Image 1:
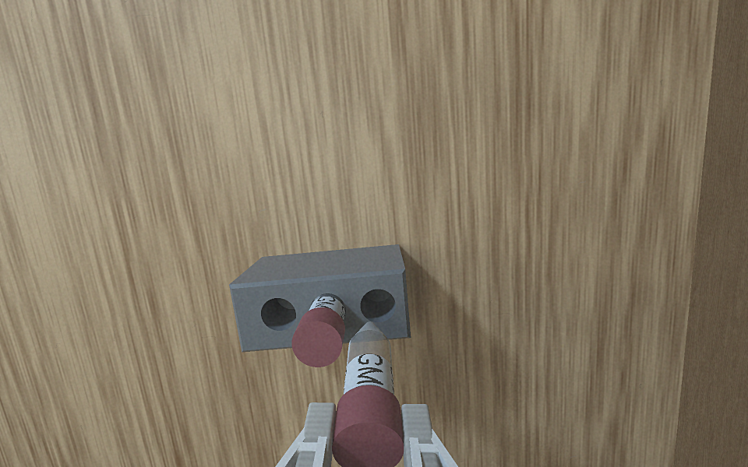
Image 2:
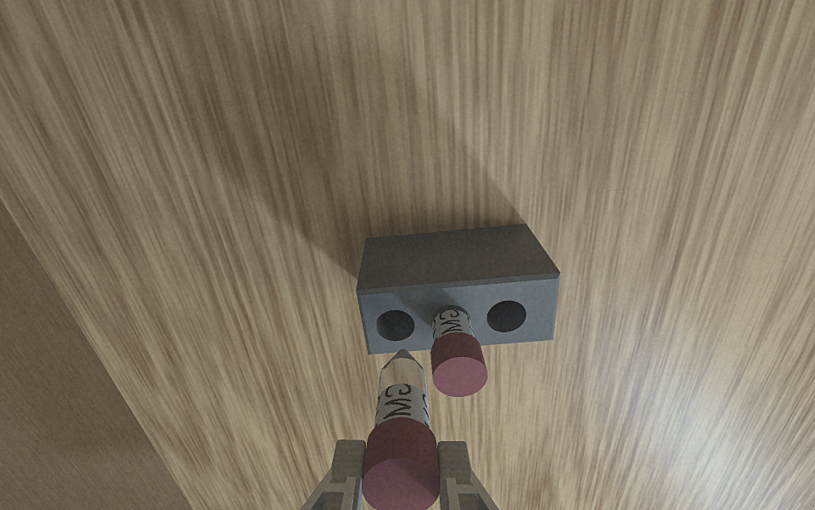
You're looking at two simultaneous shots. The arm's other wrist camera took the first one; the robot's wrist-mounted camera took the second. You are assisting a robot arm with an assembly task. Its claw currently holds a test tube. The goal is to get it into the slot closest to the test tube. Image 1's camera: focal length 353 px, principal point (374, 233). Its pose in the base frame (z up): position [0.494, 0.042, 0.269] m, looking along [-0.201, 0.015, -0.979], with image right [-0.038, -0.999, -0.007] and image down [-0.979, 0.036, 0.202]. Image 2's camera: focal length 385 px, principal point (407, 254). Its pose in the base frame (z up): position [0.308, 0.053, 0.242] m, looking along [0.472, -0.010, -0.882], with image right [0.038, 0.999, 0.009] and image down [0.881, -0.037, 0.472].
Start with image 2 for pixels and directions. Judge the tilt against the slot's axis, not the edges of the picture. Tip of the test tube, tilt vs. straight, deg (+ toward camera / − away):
-8°
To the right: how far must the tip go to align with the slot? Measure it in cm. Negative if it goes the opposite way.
-0.37
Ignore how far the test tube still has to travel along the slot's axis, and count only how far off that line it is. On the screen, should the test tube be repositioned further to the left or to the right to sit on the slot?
It should be repositioned further to the left.
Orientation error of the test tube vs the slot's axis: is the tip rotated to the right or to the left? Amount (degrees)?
1° right
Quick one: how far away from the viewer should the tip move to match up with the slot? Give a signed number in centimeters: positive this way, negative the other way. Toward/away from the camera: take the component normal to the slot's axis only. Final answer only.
0.13
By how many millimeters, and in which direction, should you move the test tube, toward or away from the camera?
1.3 mm away from the camera
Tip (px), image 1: (370, 325)
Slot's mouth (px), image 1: (378, 305)
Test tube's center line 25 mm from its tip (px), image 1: (369, 362)
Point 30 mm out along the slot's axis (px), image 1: (378, 333)
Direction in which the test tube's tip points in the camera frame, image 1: [0.00, -0.34, 0.94]
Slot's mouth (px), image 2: (395, 325)
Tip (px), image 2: (403, 353)
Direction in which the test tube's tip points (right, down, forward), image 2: [0.00, -0.34, 0.94]
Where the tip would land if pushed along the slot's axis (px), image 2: (403, 323)
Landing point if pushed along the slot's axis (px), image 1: (370, 308)
